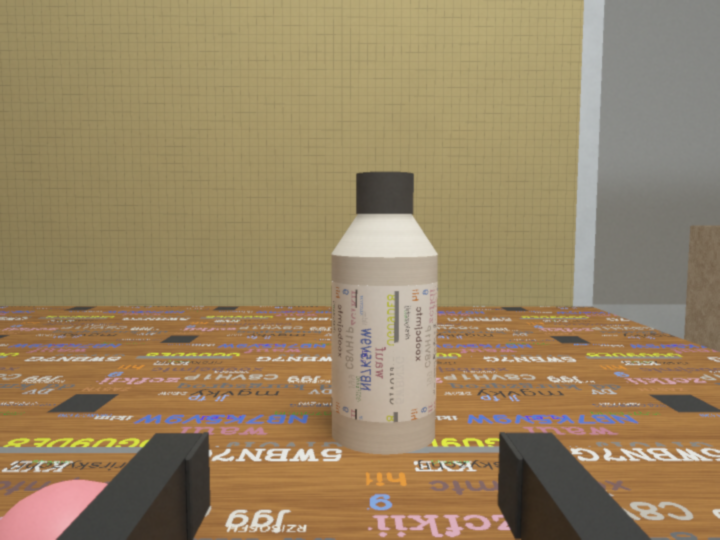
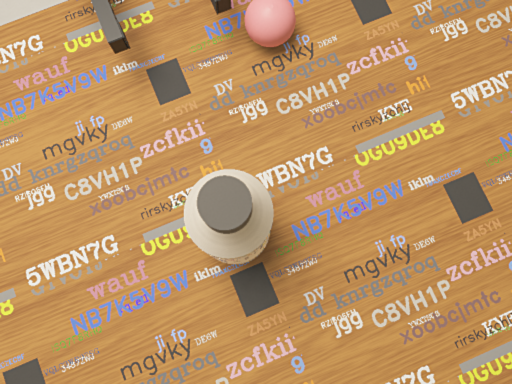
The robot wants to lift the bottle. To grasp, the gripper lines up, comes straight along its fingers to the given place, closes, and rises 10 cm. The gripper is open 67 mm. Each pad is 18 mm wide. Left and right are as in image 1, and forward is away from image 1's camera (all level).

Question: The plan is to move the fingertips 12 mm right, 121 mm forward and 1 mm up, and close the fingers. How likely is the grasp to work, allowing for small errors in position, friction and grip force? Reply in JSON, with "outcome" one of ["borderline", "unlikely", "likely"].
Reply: {"outcome": "unlikely"}

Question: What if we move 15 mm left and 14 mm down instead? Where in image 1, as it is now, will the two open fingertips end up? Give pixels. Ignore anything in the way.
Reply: (146, 527) and (432, 527)

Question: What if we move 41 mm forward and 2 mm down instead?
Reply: (246, 415) and (464, 415)

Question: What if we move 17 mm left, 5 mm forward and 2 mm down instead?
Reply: (144, 468) and (421, 468)

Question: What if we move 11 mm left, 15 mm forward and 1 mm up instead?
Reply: (184, 438) and (443, 438)

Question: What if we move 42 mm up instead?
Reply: (206, 290) and (502, 290)
